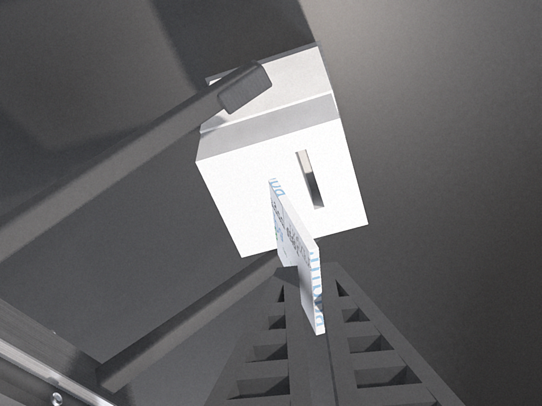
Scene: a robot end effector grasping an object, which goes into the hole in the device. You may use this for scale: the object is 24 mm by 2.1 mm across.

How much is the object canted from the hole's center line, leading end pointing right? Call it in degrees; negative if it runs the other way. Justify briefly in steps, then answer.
Leading end at (276, 217)
30 mm back along its center line: (314, 288)
If it were straight, that would be at (281, 301)
The difference has a component of 34.0 px right
At about 4.65 px/mm, that's 34.0 / 4.65 = 7.3 mm
Its rear end leans asin(7.3 / 30) = 14° that way, so its leading end points left
=> -14
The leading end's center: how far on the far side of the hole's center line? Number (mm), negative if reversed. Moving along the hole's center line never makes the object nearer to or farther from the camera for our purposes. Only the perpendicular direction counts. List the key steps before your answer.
Leading end at (276, 217), hole at (310, 180)
Gap along the axis ≈ 42.5 mm
Pushed straight in, it lands at (272, 141)
Its miss has a component of 43.5 px closer to the camera
Scale that way ≈ 2.48 px/mm
Offset = 43.5 / 2.48 = 17.5 mm
=> -17.5
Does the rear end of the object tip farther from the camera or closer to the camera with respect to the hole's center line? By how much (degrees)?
3 degrees closer
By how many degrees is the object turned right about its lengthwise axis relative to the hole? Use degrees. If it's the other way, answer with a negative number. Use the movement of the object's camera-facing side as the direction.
+12
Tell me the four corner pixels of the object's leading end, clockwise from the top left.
(267, 179), (275, 177), (284, 251), (277, 253)
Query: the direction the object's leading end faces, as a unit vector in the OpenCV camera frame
[-0.26, -0.48, 0.83]
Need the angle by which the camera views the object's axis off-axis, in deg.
35
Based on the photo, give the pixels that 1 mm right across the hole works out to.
2.8
